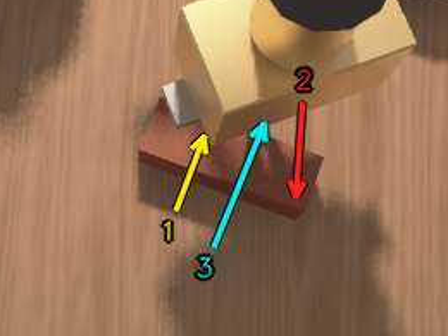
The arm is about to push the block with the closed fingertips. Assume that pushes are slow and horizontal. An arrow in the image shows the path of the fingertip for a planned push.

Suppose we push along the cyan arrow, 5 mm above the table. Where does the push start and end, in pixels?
From (214, 246) to (264, 124)

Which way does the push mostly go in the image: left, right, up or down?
up

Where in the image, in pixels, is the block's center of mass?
(228, 159)

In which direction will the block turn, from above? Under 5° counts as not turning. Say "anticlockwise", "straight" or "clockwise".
anticlockwise
